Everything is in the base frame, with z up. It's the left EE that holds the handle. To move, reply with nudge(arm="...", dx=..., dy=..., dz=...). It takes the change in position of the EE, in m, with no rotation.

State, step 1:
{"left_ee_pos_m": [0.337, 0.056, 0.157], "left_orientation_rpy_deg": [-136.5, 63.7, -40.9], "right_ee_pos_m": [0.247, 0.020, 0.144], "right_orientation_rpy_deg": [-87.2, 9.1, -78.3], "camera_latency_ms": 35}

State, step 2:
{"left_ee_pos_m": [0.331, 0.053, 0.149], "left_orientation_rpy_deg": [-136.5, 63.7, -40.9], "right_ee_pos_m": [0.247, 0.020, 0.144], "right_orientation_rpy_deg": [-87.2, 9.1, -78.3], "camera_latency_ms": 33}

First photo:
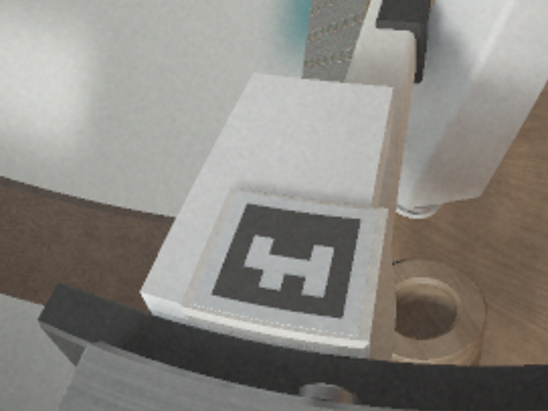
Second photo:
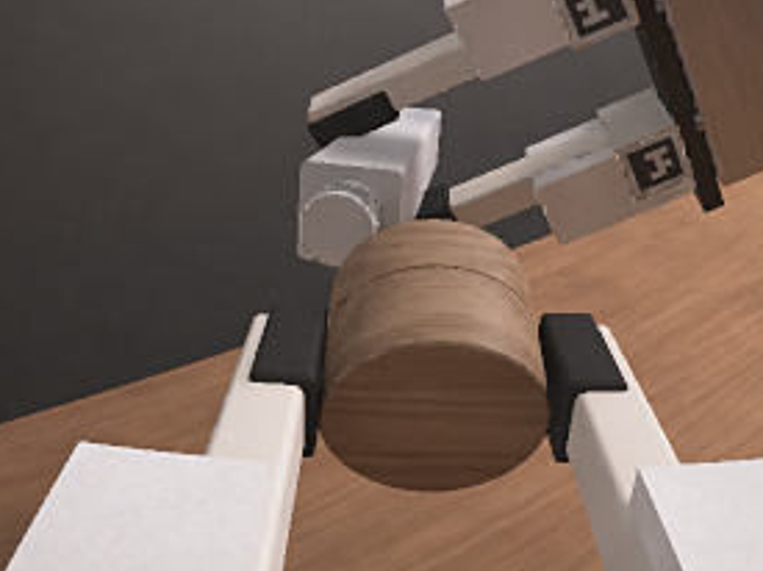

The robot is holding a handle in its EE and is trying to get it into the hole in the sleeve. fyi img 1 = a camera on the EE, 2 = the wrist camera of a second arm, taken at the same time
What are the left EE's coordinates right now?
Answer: [0.331, 0.053, 0.149]

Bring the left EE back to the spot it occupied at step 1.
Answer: nudge(arm="left", dx=0.006, dy=0.003, dz=0.008)

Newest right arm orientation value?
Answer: [-87.2, 9.1, -78.3]

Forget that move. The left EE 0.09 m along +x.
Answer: nudge(arm="left", dx=0.090, dy=0.000, dz=0.000)
